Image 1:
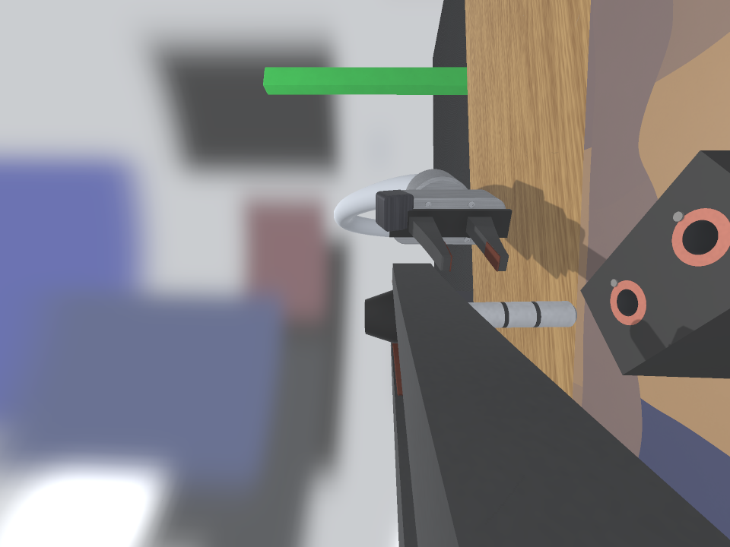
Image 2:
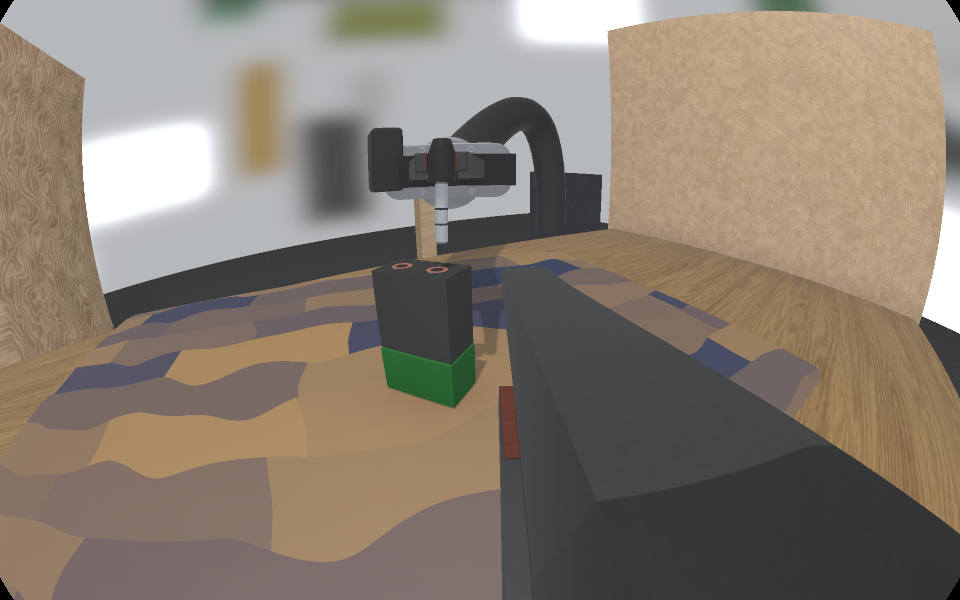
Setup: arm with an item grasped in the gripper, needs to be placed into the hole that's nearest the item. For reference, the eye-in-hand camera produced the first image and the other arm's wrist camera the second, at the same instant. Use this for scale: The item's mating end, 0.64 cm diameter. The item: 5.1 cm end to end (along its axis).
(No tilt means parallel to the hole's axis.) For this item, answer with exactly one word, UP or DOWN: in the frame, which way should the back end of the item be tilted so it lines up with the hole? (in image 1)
UP
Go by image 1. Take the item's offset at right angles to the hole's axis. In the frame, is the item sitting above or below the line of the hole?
Below
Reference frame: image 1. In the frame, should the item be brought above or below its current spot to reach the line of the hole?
Above
